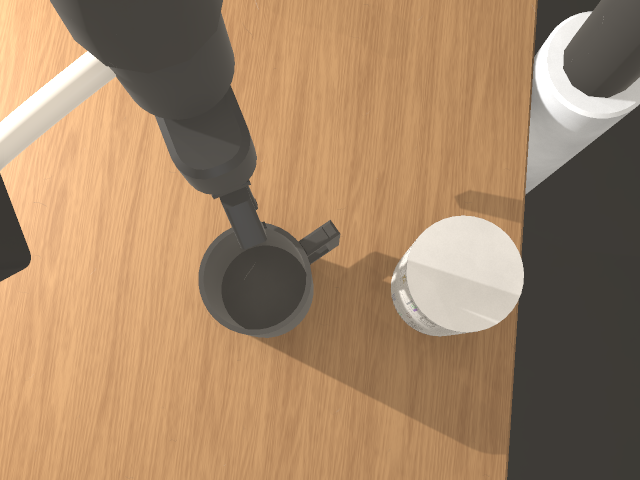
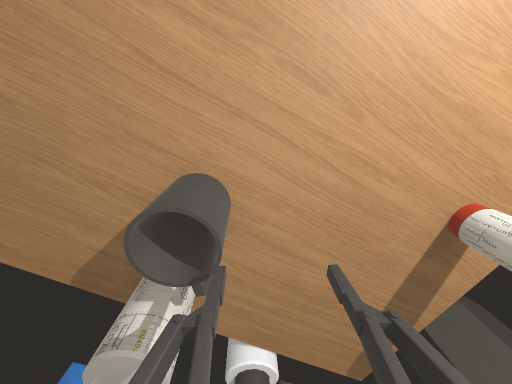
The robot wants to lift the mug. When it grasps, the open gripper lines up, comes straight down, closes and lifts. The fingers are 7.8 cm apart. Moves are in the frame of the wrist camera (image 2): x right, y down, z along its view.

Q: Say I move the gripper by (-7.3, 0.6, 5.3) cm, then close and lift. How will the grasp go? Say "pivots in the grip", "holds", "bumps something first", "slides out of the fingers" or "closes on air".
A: holds
